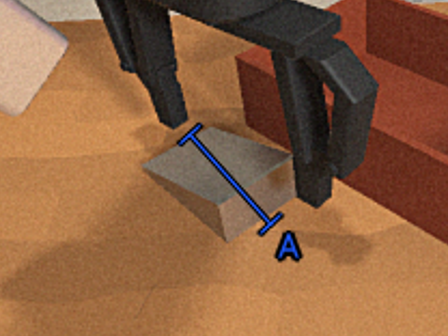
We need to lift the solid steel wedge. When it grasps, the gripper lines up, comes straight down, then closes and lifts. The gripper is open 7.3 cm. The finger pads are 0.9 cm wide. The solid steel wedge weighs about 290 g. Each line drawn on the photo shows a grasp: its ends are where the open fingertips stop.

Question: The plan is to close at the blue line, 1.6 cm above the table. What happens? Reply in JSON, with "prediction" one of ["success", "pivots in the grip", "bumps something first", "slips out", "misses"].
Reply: {"prediction": "slips out"}
